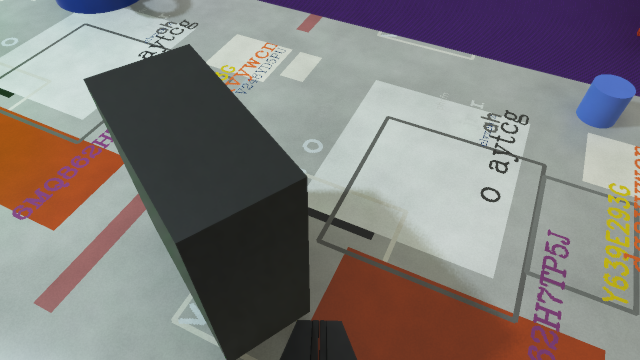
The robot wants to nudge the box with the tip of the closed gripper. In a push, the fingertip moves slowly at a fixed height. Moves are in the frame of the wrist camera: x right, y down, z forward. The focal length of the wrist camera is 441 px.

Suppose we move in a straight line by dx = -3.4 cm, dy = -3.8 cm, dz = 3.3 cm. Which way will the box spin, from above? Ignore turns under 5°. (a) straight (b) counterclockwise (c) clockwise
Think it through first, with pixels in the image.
The push goes from (318, 346) to (224, 205).
In the image, it goes mostly up.
The center of mass is at (209, 208). Projected to the push's height, it's at (197, 169).
The push's line passes through the center of mass.
Pushing up, through the center of mass, slides it with almost no turn.
Answer: a

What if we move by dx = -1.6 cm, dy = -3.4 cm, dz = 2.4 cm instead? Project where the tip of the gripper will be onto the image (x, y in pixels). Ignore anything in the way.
(273, 219)

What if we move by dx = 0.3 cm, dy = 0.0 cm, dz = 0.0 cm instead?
(329, 346)
